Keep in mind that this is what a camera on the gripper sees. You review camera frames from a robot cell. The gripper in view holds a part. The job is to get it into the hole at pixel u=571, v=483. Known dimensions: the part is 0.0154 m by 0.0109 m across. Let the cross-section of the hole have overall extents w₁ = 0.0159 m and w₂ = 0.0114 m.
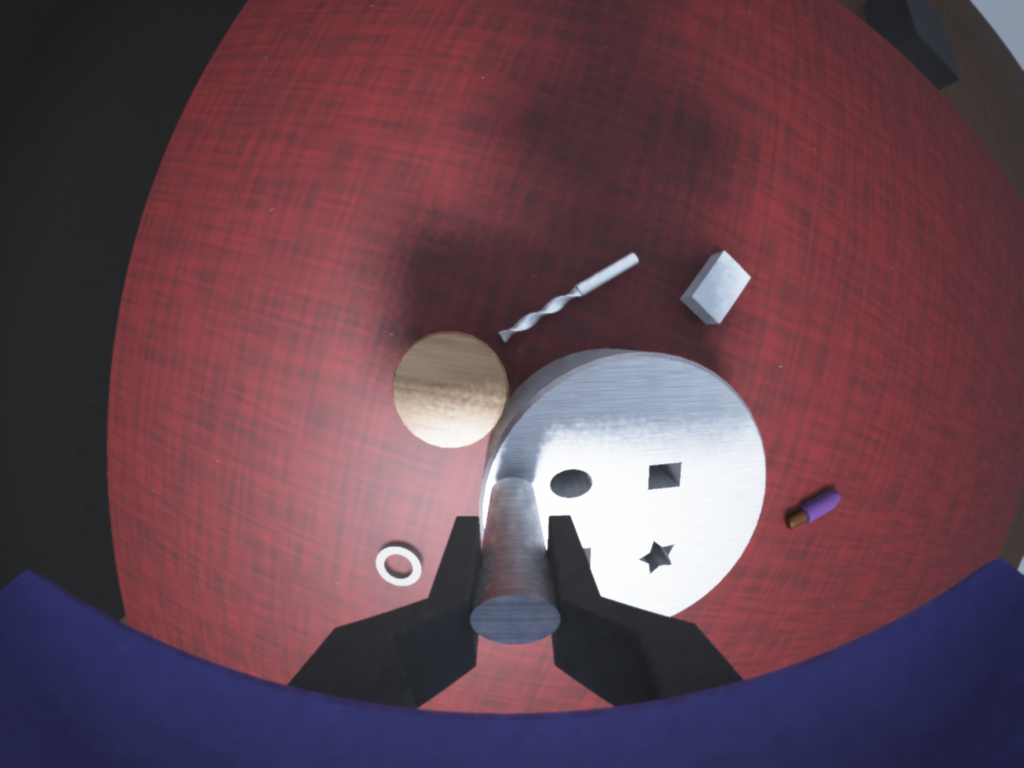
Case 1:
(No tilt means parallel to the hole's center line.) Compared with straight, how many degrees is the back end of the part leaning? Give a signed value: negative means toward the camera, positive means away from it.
-4.2°
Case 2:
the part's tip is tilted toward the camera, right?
no
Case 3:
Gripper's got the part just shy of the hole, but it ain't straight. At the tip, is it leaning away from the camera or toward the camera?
Away
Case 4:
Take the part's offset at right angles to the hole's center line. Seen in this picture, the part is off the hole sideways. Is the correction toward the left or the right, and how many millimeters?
Toward the right, 21.1 mm
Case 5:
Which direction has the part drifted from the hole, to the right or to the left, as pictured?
It has drifted to the left.
